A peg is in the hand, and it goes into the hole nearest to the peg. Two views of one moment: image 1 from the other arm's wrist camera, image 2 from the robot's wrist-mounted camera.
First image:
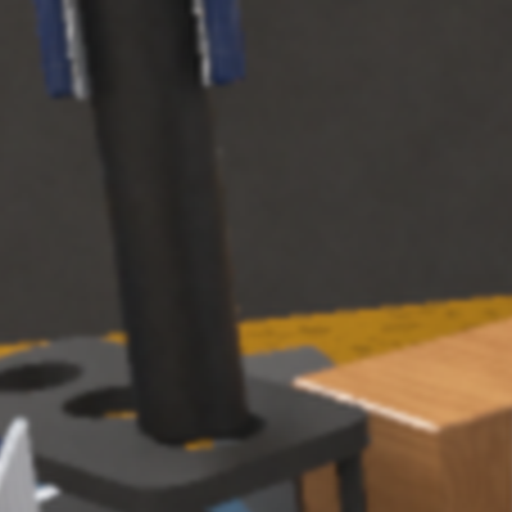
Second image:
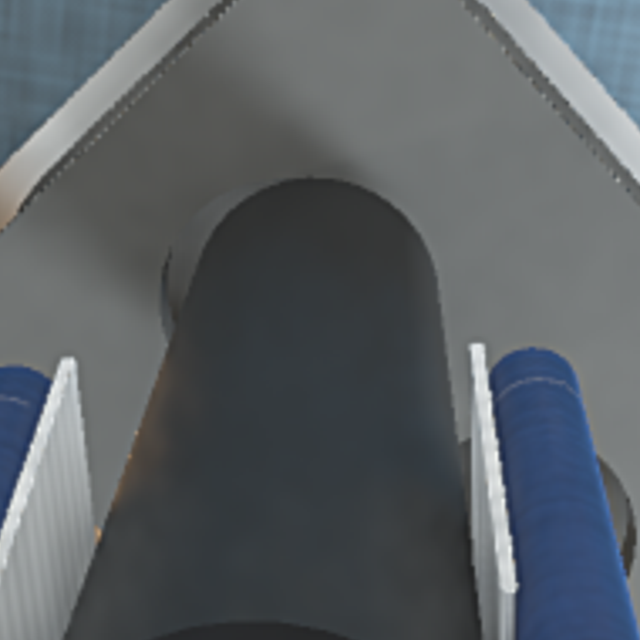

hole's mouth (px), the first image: (209, 428)
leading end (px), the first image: (193, 421)
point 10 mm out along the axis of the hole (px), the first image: (202, 374)
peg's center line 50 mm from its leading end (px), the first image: (156, 131)
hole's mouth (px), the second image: (286, 305)
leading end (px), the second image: (316, 300)
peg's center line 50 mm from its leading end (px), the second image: (292, 527)
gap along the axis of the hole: 1.8 mm
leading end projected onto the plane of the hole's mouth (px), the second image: (316, 295)
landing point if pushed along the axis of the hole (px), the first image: (194, 431)
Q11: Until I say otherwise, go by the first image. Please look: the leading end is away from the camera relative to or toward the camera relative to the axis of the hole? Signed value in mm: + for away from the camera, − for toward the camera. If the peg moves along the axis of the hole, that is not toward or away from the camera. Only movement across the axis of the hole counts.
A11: -0.5
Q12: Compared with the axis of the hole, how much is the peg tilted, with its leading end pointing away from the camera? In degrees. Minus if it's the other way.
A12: 0.0
